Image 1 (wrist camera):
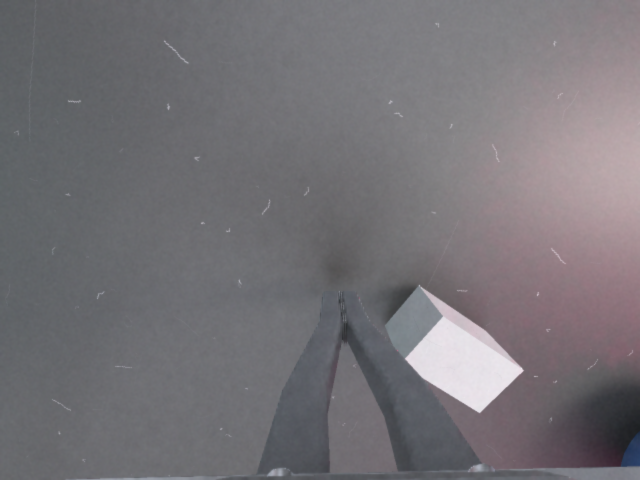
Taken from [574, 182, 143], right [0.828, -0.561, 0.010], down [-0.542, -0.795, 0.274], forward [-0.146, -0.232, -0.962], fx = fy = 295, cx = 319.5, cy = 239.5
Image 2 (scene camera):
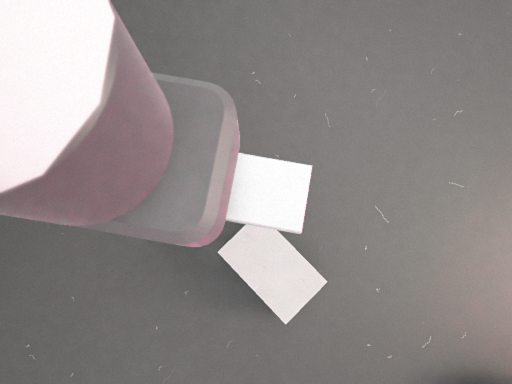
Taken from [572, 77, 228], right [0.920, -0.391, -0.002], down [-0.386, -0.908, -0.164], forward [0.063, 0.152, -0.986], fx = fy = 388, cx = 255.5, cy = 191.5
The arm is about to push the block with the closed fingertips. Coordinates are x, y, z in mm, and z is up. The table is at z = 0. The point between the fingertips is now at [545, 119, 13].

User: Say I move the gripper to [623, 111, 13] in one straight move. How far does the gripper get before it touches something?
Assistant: All the way

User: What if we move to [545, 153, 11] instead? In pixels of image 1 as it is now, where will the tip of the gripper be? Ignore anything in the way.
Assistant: [301, 247]

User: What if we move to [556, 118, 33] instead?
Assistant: [367, 315]
